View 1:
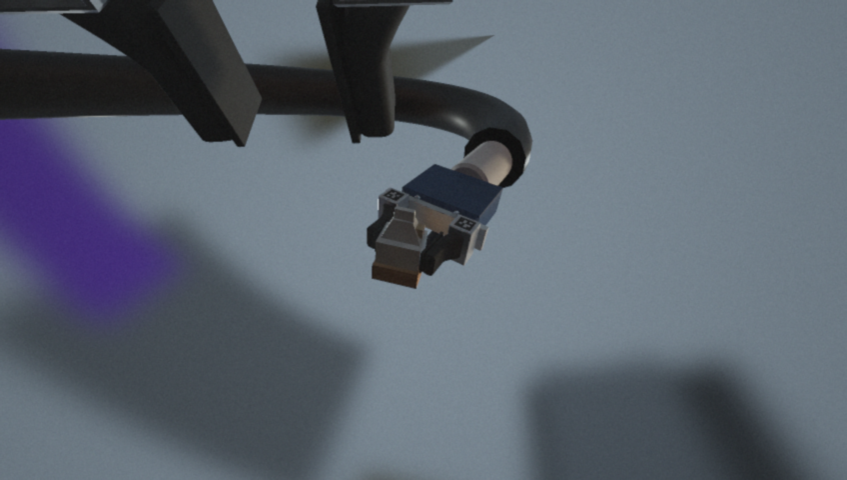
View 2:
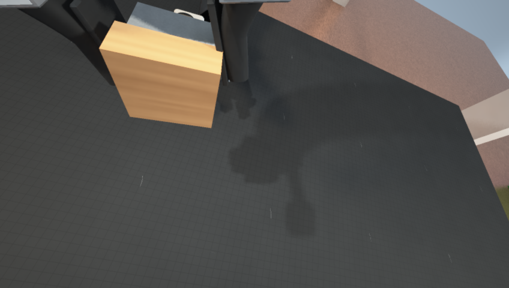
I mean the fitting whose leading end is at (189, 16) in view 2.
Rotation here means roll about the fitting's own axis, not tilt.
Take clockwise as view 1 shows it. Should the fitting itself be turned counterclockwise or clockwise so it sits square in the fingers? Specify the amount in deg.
clockwise, 17°
